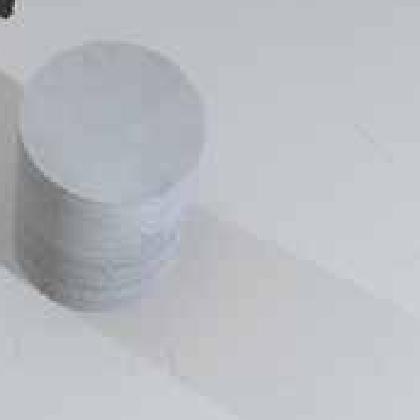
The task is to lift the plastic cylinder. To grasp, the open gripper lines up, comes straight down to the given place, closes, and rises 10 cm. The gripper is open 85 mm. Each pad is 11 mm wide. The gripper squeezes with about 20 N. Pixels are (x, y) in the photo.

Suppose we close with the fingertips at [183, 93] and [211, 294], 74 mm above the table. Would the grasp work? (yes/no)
no
